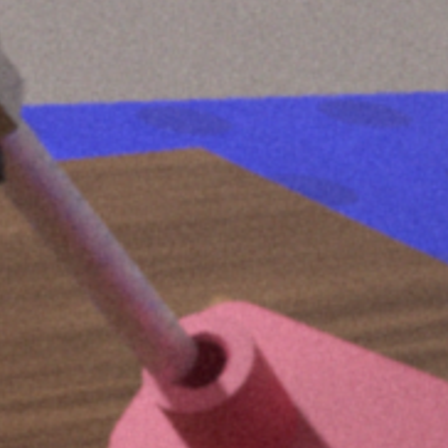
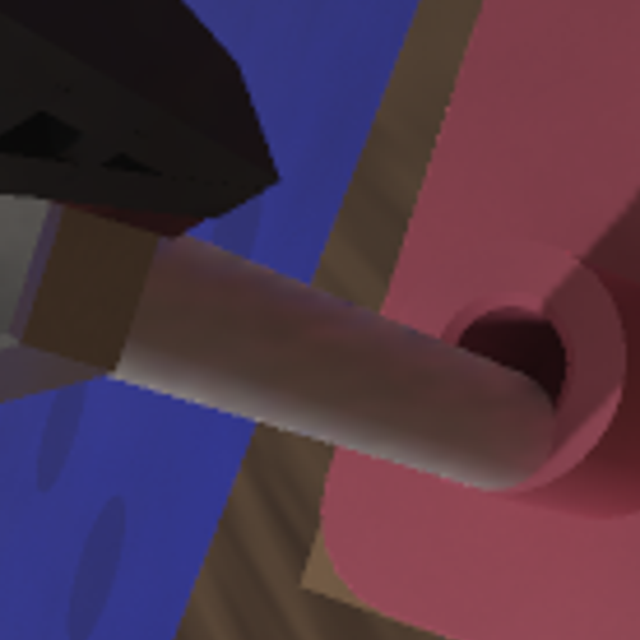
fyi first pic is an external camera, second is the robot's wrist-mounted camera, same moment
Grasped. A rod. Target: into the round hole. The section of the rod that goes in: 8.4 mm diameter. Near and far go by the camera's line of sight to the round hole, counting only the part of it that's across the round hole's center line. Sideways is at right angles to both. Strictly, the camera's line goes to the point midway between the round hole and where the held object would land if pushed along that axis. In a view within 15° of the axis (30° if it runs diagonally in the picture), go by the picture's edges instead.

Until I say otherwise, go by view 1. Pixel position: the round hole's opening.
(198, 361)
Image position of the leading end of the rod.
(171, 357)
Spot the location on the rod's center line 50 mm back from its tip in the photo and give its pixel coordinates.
(39, 190)
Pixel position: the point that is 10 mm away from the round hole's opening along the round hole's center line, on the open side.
(174, 326)
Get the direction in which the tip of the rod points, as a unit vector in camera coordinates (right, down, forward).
[0.48, 0.44, 0.76]
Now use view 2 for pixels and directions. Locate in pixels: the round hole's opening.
(502, 366)
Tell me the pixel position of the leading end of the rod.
(496, 429)
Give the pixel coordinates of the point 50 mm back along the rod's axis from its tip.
(200, 323)
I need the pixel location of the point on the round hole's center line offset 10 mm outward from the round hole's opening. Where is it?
(444, 347)
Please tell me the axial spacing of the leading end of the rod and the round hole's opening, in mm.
0.4 mm
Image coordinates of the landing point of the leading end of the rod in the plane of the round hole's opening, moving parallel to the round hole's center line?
(498, 430)
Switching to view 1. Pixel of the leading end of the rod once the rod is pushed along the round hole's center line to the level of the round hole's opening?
(172, 359)
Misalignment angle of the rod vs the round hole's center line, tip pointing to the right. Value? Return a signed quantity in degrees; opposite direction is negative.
2
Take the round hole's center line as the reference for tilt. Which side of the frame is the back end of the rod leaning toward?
Left
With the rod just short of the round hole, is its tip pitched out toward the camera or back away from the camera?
Back away from the camera
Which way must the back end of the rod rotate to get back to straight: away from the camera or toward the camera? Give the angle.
Away from the camera, 3°
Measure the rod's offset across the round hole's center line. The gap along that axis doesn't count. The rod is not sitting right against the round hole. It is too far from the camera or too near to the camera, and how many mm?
Too far from the camera, by 3.2 mm.
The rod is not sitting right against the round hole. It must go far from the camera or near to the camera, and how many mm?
Near to the camera, by 3.2 mm.
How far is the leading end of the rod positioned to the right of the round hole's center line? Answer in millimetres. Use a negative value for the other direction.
-3.0
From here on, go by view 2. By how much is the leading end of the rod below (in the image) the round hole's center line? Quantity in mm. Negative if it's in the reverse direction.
4.2
